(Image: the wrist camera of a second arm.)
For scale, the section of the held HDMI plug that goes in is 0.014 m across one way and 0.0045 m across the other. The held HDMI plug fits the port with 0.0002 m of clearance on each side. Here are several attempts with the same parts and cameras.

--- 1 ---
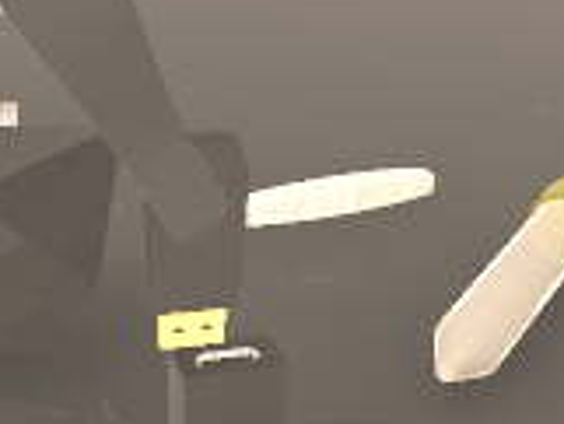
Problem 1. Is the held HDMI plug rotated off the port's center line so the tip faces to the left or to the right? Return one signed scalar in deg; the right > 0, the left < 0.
-2.7
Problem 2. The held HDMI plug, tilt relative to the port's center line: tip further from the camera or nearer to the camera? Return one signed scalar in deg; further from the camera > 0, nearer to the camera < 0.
0.0
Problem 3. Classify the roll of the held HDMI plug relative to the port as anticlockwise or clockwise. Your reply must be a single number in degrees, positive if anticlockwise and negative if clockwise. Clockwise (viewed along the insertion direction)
+3.5
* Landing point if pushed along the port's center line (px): [189, 357]
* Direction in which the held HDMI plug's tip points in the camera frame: [-0.08, 0.80, 0.59]
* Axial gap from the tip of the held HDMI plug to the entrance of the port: 4 mm

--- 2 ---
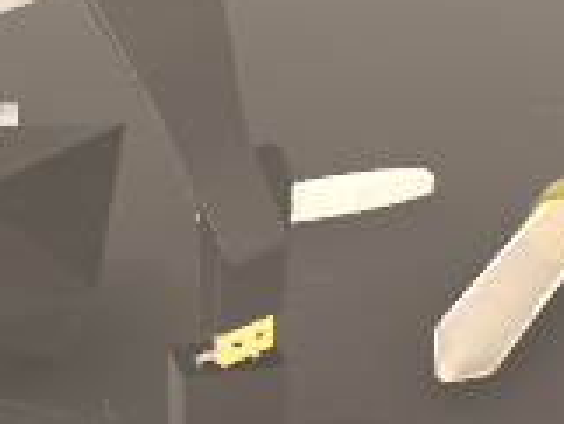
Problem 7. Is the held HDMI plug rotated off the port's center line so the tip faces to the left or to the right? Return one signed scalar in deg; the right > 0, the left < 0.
-0.7
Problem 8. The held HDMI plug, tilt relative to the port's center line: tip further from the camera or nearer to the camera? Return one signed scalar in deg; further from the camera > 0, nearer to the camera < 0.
+2.1
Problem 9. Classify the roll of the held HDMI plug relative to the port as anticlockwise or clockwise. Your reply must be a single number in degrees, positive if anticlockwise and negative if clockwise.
+23.9
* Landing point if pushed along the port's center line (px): [241, 354]
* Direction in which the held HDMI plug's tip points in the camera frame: [-0.05, 0.78, 0.63]
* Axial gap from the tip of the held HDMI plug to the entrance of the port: 0 mm

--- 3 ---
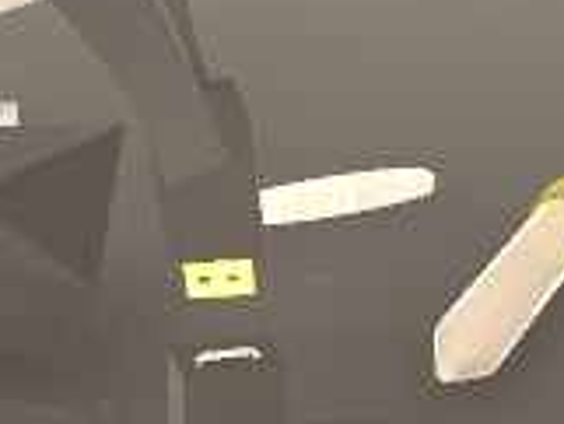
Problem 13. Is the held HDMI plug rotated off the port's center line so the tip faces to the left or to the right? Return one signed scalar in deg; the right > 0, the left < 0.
+7.5
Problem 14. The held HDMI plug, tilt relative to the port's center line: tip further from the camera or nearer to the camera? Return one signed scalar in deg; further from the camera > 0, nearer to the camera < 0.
+2.1
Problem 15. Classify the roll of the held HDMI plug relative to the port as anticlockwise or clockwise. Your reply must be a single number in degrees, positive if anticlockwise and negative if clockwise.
-19.1
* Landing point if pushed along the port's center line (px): [221, 343]
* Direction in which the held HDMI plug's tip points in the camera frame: [0.09, 0.77, 0.63]
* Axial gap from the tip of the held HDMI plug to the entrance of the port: 13 mm
